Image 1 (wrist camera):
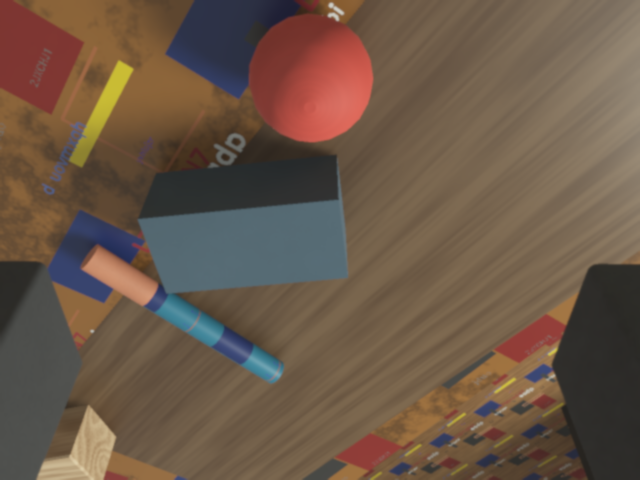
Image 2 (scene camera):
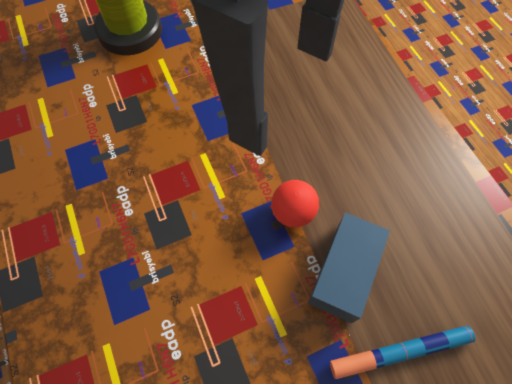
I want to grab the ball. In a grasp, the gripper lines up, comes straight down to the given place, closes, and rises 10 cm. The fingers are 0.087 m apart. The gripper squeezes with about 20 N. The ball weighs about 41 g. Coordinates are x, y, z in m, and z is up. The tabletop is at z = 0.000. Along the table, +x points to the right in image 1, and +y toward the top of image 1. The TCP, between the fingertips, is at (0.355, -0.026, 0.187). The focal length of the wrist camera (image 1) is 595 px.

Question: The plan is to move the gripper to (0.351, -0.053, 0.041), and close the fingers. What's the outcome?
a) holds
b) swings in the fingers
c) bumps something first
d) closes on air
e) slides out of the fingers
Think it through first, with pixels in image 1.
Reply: Open fingertips: (198, 95) and (419, 96)
Their height above the table: 0.041 m
Way in: clear.
The fingers overlap it by 0.010 m from their tips.
They meet a corner or a slope.
That's too steep for friction to hold.
Answer: e

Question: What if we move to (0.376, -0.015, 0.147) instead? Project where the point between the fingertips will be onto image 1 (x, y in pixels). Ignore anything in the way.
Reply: (415, 143)

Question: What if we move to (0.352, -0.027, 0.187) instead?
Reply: (297, 317)
